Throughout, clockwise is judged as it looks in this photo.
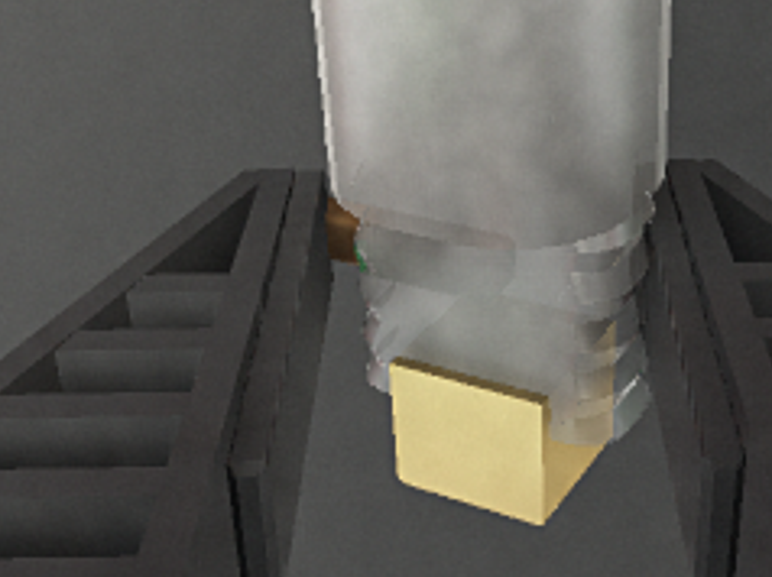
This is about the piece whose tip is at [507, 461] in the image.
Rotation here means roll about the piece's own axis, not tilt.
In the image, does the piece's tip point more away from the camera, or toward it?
away

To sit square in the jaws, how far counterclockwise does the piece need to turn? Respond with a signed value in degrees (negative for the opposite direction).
29.0
